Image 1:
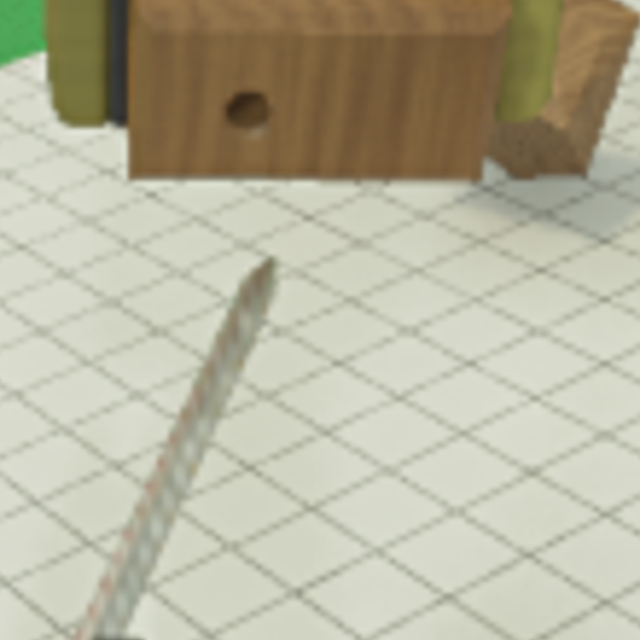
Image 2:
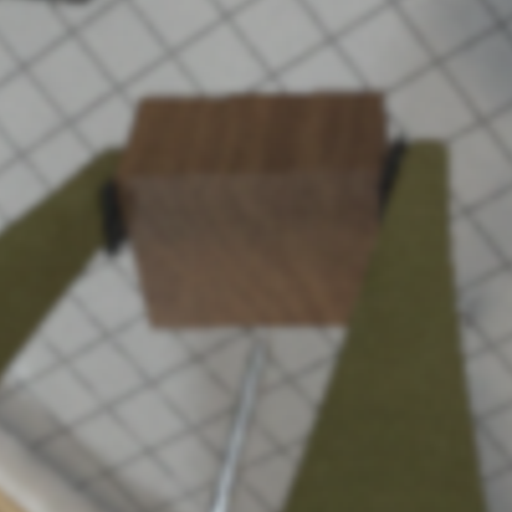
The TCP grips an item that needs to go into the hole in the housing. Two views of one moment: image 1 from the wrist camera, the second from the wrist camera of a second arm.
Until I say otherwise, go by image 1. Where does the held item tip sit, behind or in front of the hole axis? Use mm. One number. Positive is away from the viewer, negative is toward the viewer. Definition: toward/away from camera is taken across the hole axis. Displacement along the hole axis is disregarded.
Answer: 5.5
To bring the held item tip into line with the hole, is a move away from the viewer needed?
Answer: No
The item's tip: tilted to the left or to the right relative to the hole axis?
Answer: Right
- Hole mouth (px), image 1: [248, 114]
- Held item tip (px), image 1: [272, 257]
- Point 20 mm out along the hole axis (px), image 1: [267, 265]
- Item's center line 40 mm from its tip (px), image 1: [108, 615]
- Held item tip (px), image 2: [266, 328]
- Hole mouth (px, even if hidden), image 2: [236, 288]
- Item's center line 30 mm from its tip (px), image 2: [226, 482]
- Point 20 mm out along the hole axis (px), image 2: [260, 409]
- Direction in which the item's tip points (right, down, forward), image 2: [0.33, -0.80, -0.51]
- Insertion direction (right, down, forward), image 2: [0.01, -0.83, -0.55]
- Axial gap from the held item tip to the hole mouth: 11.2 mm
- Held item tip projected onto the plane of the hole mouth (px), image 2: [254, 258]
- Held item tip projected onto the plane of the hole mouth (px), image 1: [261, 174]
